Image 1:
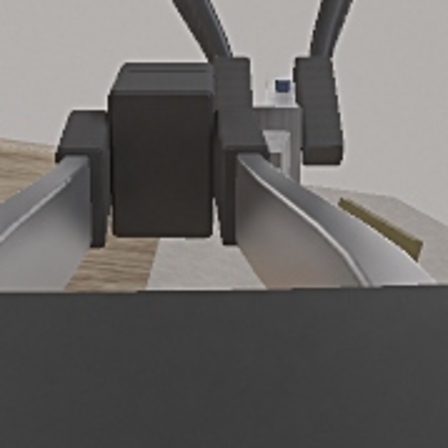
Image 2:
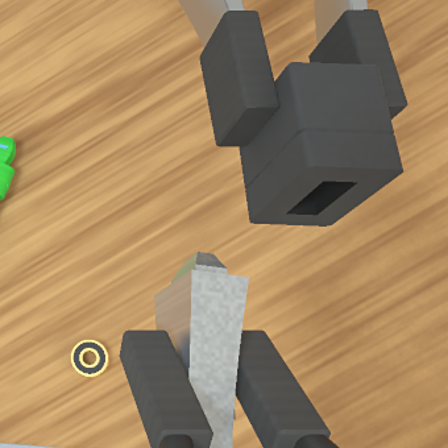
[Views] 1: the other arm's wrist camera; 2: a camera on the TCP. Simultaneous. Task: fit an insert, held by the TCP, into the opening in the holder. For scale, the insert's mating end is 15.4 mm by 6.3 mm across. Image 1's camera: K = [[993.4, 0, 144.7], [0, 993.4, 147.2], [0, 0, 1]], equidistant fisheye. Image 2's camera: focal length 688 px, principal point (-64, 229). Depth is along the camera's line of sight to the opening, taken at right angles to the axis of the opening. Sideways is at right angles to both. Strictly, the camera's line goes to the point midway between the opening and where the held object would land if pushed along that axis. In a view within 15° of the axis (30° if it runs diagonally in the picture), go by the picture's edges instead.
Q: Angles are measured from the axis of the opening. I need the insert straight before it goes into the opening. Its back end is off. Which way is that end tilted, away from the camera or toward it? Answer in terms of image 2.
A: Away from the camera.

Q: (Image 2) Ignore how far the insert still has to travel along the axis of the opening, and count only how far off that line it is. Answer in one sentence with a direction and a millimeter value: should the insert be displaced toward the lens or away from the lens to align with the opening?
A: It should be displaced 0.8 mm toward the lens.

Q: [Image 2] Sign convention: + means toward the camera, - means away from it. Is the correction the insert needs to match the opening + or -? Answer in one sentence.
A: The correction is +.

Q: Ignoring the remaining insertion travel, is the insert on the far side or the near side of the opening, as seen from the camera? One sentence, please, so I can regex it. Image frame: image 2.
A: It is on the far side.

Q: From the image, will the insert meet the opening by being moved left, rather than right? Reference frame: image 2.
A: No

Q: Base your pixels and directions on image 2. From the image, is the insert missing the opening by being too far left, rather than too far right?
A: Yes

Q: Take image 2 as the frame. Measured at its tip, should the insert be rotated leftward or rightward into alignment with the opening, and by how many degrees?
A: Leftward, 8°
